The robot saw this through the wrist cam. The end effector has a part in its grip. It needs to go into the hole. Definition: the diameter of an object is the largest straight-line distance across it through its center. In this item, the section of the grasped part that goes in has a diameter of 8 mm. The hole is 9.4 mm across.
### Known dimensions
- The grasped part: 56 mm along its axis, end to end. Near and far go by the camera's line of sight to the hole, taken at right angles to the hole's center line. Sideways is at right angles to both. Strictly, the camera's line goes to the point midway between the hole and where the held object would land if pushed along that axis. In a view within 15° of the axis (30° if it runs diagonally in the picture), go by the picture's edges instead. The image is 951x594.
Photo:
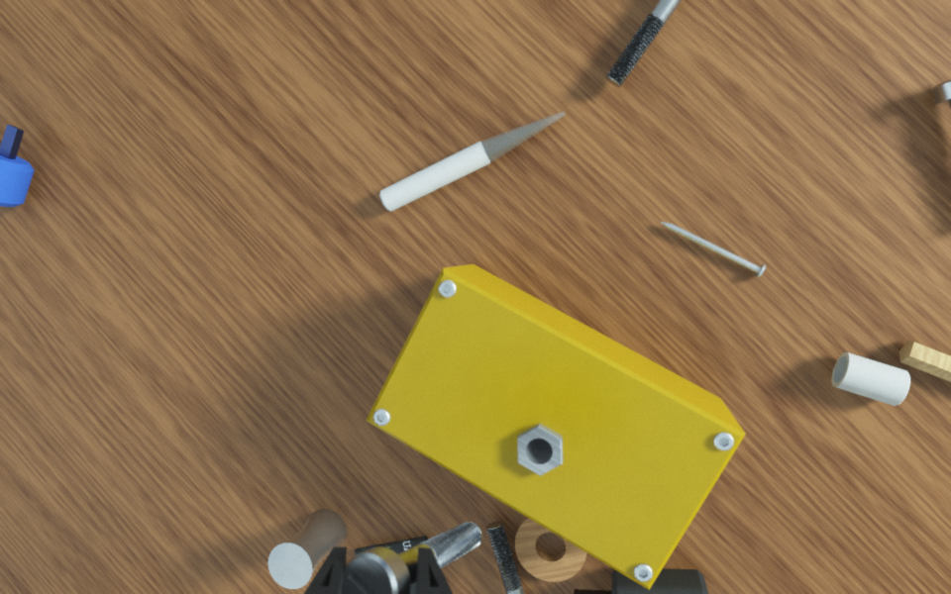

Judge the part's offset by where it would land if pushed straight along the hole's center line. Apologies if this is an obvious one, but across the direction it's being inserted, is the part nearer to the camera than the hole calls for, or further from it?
further

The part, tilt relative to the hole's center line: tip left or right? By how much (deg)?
right, 16°

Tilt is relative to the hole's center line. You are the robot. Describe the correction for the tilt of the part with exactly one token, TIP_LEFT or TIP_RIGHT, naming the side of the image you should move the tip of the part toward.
TIP_LEFT

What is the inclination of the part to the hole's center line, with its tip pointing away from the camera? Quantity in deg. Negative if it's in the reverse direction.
5

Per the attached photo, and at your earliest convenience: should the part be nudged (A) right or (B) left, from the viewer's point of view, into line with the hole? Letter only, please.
A

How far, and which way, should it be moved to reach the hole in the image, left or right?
9.4 mm right

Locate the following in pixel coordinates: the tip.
(470, 535)

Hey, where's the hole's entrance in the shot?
(539, 451)

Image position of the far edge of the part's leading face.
(465, 546)

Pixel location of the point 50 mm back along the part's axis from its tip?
(379, 582)

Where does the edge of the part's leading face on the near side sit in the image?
(475, 523)

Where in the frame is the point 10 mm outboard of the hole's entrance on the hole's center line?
(536, 460)

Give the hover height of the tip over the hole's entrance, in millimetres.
42.8 mm

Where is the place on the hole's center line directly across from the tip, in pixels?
(522, 495)

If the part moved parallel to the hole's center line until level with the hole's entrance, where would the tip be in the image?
(495, 484)

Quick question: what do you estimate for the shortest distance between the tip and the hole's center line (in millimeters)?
20.5 mm
